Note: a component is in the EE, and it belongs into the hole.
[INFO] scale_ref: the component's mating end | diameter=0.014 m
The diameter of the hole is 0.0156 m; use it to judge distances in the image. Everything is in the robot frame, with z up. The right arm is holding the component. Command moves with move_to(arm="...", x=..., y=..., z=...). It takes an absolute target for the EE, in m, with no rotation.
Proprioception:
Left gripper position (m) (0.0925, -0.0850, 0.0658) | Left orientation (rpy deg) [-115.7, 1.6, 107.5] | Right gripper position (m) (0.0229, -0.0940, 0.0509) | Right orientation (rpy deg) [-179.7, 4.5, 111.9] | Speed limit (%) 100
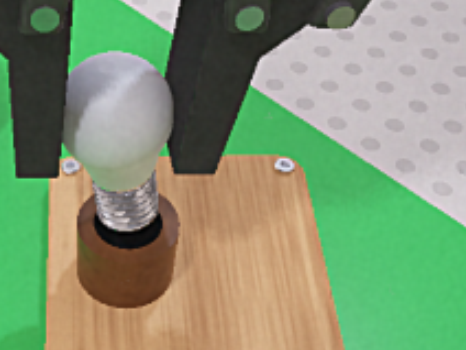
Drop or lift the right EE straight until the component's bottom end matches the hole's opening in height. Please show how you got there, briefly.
Now at (0.0229, -0.0940, 0.0509)
Move by (0.0000, 0.0000, -0.0033)
x: 0.0229 + 0.0000 = 0.0229
y: -0.0940 + 0.0000 = -0.0940
z: 0.0509 - 0.0033 = 0.0476
Answer: move_to(arm="right", x=0.0229, y=-0.0940, z=0.0476)
